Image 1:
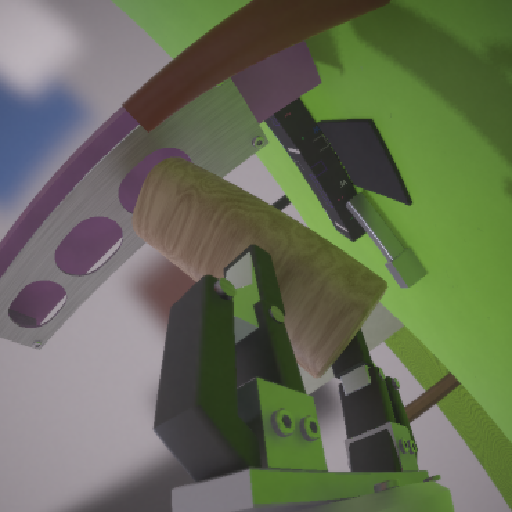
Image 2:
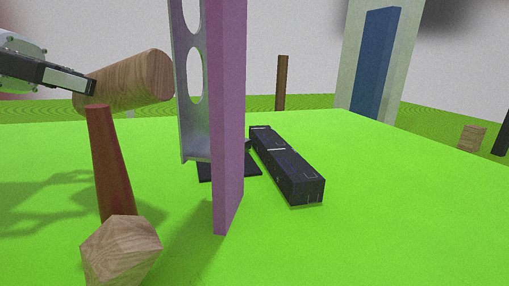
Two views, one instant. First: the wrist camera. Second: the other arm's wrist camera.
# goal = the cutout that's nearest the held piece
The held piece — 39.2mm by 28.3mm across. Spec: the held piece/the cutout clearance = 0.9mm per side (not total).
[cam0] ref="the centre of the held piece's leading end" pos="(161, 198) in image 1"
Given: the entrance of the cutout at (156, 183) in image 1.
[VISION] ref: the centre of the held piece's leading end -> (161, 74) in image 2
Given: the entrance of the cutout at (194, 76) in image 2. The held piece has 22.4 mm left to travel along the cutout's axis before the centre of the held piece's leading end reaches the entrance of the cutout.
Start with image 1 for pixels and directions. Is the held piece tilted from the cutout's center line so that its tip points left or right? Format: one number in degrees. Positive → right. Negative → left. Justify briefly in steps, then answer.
Tip at (161, 198)
50 mm back along its center line: (250, 256)
If it were straight, that would be at (207, 273)
The difference has a component of 47.8 px right
At about 2.94 px/mm, that's 47.8 / 2.94 = 16.3 mm
Its back end leans asin(16.3 / 50) = 19° that way, so its tip points left
Answer: -19
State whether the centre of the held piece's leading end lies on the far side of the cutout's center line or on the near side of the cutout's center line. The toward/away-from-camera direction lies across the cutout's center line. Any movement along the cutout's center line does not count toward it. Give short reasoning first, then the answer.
Image 1: tip at (161, 198), cutout at (156, 183)
Image 2: tip at (161, 74), cutout at (194, 76)
Let g be the gap along the axis, d the offset away from image 1's camera, and s the offset to the right in image 1
s ≈ -1.6 mm
In image 1 it looks 6.8 mm out along the axis: 0.53 g + 0.85 d + 0.01 s = 6.8
In image 2 it looks 22.9 mm out along the axis: 0.91 g - 0.4 d - 0.14 s = 22.9
Solving: g = 22.3 mm, d = -5.9 mm
Answer: near side
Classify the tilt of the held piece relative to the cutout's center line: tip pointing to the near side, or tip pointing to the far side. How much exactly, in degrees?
near side, 10 degrees
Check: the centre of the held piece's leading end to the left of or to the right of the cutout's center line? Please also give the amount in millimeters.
left, 1.6 mm
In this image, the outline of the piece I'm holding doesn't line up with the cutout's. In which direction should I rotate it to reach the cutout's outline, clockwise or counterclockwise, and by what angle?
Clockwise, 26°.
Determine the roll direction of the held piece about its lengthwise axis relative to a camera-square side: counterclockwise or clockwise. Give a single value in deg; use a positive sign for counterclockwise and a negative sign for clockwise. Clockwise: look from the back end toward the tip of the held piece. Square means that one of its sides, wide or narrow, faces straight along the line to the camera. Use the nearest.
19
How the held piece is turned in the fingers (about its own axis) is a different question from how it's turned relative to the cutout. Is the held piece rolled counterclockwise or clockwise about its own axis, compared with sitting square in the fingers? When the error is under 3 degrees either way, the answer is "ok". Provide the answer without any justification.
counterclockwise
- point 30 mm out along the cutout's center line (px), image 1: (176, 214)
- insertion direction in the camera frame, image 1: [-0.42, -0.76, 0.50]
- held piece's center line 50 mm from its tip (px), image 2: (119, 88)
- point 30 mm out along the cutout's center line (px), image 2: (157, 73)
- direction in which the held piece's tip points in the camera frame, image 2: [0.89, -0.10, -0.45]
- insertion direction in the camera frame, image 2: [0.98, 0.10, -0.16]
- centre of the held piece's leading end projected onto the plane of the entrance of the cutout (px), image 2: (190, 76)
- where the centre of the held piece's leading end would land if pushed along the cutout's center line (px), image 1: (148, 176)
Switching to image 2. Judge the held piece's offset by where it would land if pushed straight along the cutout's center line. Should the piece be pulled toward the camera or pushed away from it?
pushed
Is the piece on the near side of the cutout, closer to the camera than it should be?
Yes
